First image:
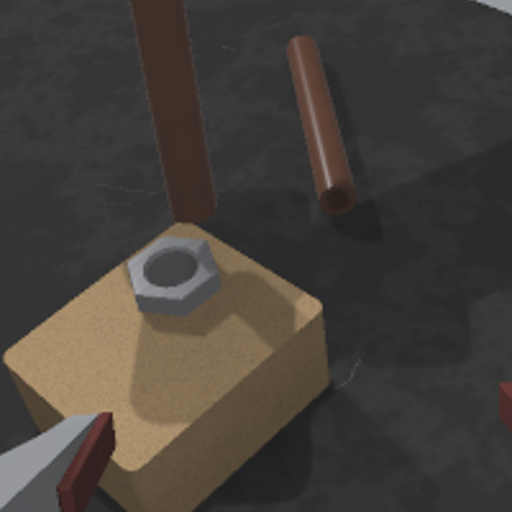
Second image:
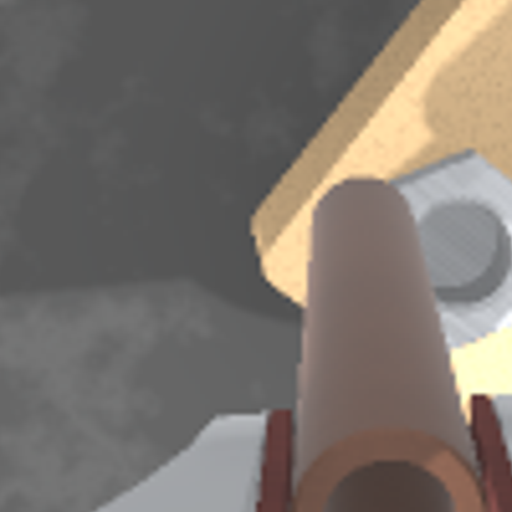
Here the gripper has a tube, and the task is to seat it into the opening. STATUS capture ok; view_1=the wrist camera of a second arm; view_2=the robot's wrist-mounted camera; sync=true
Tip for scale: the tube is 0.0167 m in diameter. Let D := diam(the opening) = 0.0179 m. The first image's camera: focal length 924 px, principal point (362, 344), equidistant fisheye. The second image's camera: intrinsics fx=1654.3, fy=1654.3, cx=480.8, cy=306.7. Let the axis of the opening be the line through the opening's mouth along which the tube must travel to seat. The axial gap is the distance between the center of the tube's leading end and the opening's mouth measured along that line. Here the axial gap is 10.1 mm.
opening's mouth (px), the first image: (171, 266)
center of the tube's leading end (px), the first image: (194, 210)
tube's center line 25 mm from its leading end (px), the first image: (183, 150)
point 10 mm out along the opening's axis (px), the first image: (166, 245)
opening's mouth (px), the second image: (462, 255)
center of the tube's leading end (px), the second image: (363, 227)
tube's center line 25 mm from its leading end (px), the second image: (366, 259)
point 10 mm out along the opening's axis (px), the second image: (473, 267)
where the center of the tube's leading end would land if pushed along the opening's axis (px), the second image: (356, 216)
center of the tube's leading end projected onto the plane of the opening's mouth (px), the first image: (198, 231)

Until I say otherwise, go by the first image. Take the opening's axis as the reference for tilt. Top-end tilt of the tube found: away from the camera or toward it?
The top end is tilted 5.3° away from the camera.

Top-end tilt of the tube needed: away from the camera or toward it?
The top end needs tilting 5.3° toward the camera.

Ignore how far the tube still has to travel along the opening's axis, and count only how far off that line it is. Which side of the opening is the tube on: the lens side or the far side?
the far side

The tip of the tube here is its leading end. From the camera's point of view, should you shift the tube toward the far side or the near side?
The near side

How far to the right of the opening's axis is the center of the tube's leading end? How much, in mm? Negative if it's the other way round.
+12

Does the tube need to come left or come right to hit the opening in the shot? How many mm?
Left, 12 mm
